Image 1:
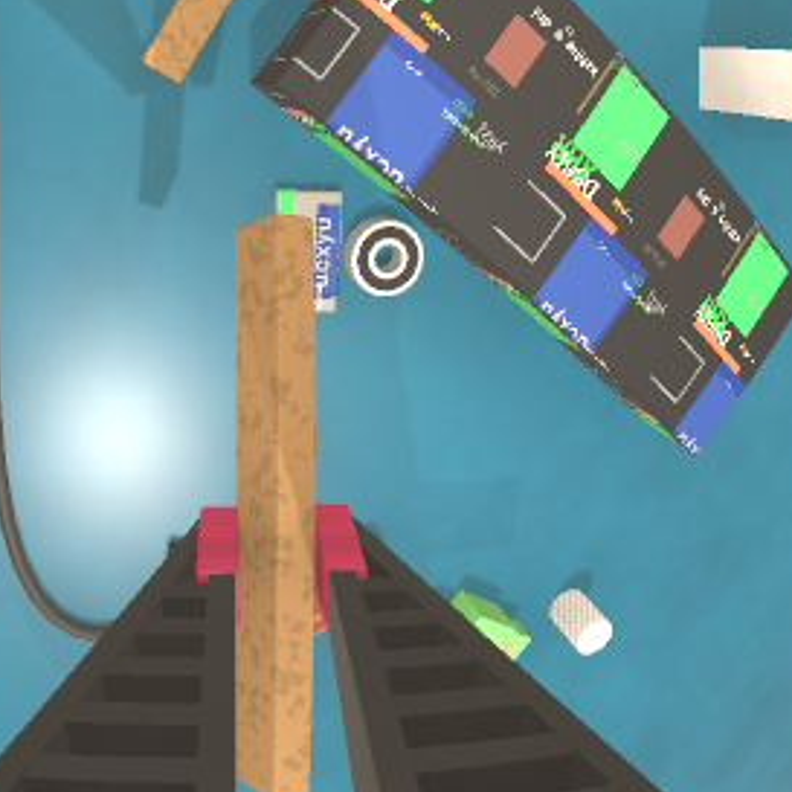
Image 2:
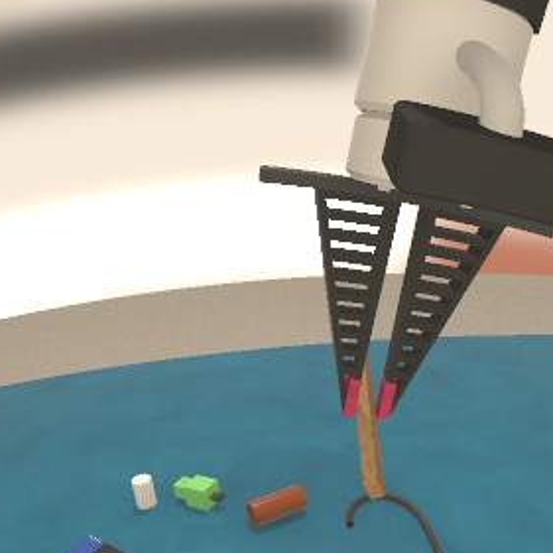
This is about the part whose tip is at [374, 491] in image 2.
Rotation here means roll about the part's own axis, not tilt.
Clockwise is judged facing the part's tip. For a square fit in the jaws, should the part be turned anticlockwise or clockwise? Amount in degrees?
31° clockwise
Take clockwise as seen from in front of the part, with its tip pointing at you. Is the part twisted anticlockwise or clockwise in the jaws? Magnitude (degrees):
31° anticlockwise
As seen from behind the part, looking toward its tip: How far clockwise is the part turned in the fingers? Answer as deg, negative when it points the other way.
31
